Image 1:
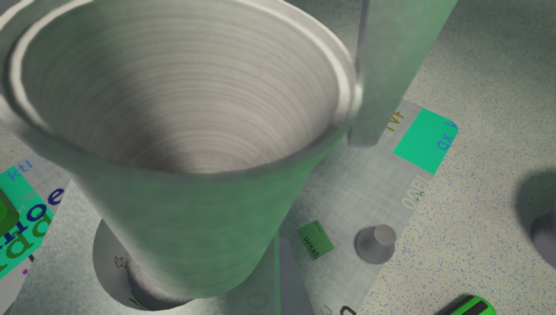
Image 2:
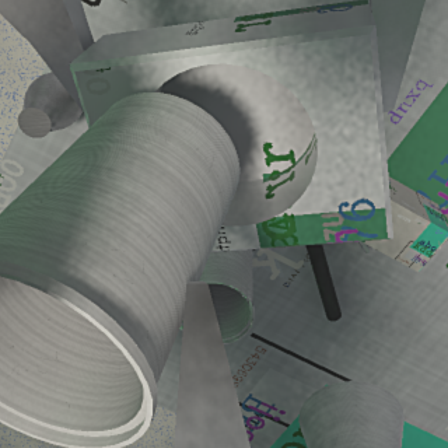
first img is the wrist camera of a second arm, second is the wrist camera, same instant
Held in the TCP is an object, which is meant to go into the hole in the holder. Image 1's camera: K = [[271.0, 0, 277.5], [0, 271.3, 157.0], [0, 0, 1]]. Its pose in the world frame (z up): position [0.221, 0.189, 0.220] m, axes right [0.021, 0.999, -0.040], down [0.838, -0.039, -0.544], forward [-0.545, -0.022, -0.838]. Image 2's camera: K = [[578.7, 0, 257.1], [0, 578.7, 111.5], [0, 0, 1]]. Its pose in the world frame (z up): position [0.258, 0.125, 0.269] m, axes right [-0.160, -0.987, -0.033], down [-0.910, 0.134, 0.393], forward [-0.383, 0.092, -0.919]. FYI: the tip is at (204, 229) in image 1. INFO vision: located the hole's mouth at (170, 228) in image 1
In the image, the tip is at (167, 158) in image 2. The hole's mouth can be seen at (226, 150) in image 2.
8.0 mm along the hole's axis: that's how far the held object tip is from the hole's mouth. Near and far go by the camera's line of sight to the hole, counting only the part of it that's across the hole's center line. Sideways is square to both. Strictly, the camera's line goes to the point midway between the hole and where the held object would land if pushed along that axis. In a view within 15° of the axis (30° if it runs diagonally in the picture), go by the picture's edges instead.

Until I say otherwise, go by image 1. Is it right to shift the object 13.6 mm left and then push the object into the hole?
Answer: No. Swing the object's tail end 10° left and 5° down in the image, pivoting on its tip. Then make that move, and slide it straight in.
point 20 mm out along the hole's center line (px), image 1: (148, 204)
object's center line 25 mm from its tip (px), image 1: (204, 186)
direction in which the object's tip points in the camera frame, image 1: [-0.20, 0.62, 0.76]
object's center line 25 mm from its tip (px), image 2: (123, 223)
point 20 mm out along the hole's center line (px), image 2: (213, 190)
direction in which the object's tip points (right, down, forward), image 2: [0.26, -0.50, 0.83]
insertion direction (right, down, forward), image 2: [0.10, -0.41, 0.91]
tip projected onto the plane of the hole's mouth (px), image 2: (174, 144)
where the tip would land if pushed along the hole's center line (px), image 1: (209, 237)
